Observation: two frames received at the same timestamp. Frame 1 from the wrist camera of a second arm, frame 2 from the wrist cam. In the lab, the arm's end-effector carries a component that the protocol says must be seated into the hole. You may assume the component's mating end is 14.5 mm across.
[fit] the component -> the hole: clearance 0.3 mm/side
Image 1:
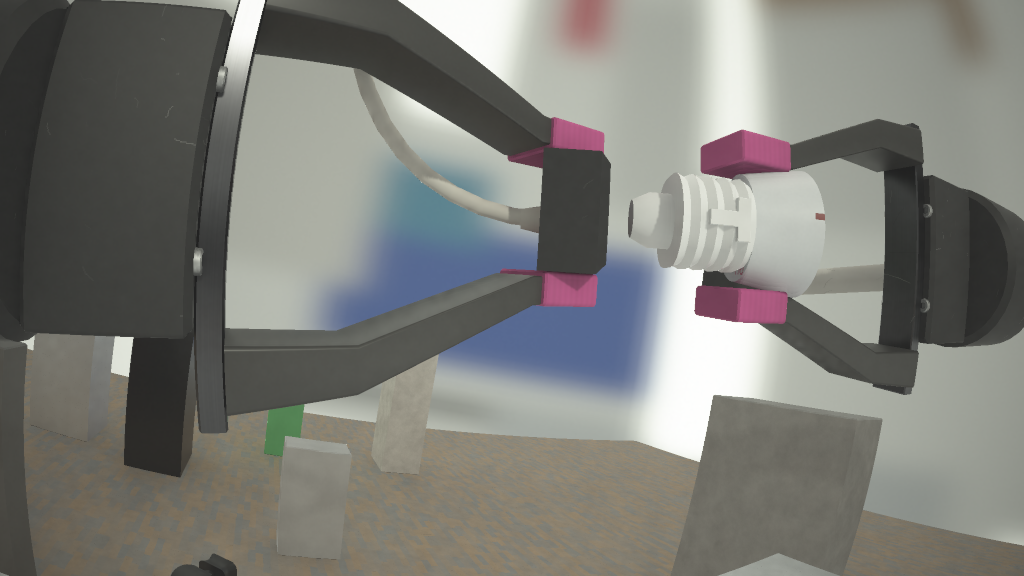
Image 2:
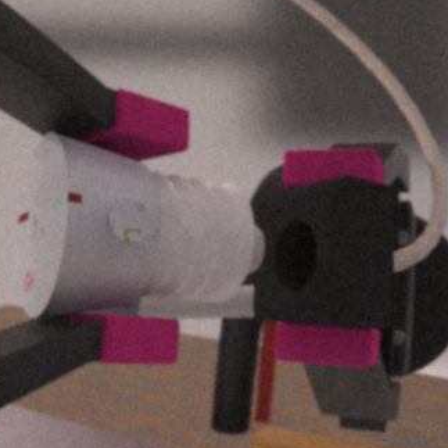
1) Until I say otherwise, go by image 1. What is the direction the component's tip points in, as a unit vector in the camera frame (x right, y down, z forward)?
[-0.99, -0.07, 0.10]
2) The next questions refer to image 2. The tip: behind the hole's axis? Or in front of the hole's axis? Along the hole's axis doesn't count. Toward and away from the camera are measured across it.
Behind
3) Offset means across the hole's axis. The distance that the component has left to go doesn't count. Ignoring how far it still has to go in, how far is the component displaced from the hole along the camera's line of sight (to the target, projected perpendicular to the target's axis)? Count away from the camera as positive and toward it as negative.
+7.2 mm
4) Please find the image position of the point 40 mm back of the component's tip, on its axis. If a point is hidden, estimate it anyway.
(75, 228)
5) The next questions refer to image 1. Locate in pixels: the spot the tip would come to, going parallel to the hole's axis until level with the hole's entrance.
(605, 216)
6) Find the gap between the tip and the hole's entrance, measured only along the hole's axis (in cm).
0.65 cm
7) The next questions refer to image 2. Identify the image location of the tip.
(251, 249)
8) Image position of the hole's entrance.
(294, 255)
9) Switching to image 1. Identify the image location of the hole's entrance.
(603, 223)
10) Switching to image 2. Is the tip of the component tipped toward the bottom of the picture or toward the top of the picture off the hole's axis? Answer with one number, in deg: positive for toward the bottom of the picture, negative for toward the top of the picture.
0
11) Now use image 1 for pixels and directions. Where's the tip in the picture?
(630, 218)
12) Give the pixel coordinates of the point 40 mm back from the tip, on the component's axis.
(771, 231)
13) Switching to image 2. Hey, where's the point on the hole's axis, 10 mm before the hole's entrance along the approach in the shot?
(256, 250)
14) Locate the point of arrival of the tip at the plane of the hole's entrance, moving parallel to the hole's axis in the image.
(275, 252)
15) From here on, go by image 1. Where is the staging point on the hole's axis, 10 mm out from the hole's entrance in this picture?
(639, 226)
